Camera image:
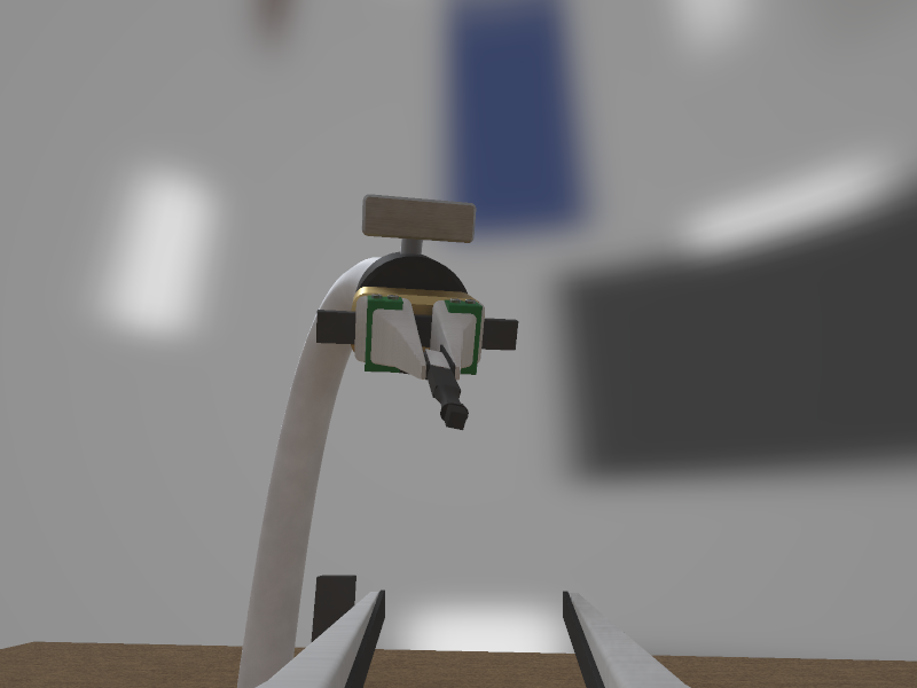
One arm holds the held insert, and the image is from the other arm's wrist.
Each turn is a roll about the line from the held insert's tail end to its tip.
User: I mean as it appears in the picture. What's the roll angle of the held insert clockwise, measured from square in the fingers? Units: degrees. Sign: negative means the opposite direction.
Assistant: 11
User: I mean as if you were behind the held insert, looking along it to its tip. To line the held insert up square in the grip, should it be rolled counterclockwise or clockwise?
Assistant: clockwise
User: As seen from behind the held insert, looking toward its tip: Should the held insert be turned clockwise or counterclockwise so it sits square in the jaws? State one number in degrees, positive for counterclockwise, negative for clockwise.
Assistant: -11
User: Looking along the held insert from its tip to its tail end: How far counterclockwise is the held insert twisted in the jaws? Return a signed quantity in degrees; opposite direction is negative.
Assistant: -11
